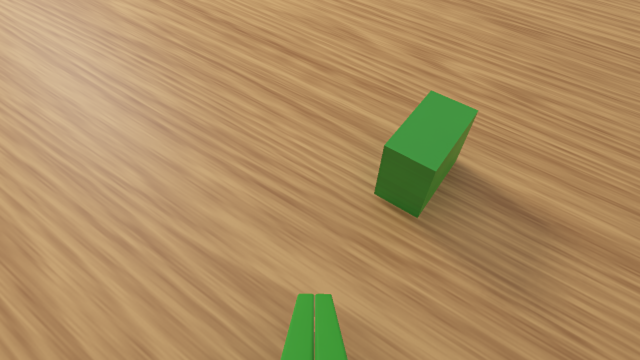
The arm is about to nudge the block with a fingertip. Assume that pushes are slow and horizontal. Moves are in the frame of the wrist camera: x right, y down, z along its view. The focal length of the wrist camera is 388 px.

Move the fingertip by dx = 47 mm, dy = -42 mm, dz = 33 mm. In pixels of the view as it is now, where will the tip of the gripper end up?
[426, 178]

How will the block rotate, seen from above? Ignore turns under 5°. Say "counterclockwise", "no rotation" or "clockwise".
counterclockwise
